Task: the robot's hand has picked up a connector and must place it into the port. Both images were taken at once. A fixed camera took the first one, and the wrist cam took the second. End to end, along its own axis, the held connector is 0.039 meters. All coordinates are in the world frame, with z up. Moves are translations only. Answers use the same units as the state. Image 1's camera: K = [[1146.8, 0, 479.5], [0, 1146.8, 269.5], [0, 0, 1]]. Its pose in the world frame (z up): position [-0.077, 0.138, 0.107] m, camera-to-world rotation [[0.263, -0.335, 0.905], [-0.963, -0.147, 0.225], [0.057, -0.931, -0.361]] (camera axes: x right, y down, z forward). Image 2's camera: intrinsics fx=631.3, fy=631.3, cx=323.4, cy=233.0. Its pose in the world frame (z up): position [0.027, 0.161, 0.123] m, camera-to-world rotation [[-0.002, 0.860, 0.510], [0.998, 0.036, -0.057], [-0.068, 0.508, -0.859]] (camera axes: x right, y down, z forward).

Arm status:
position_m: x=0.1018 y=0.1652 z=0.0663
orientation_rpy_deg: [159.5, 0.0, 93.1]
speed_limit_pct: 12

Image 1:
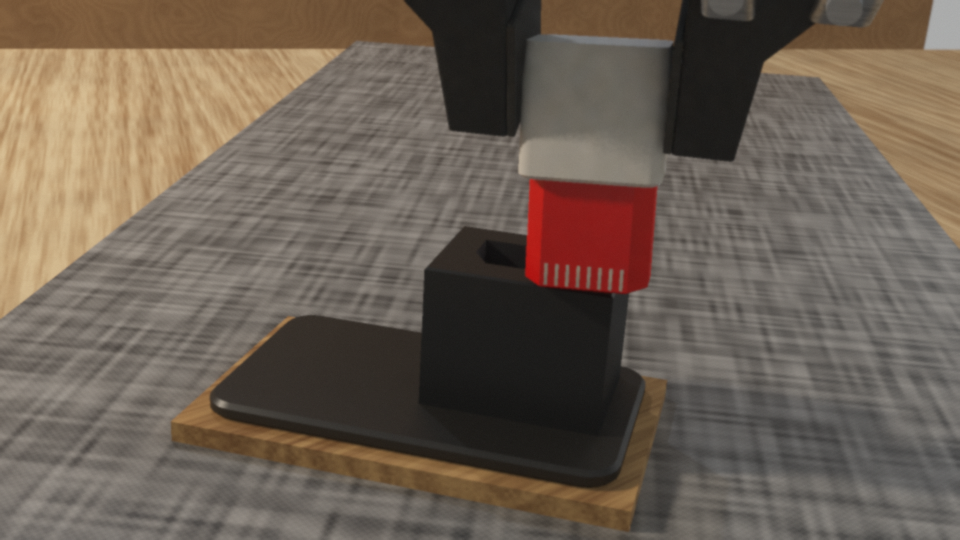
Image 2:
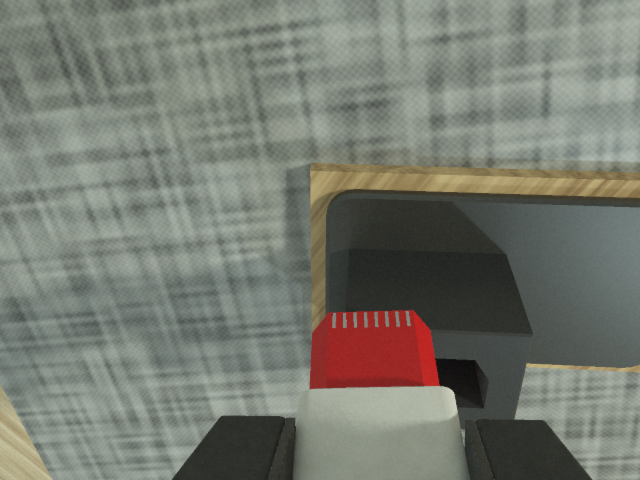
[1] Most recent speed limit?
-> 12%
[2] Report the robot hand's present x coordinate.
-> 0.1018
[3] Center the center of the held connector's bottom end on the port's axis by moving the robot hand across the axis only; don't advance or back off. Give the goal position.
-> x=0.1139 y=0.1768 z=0.0663
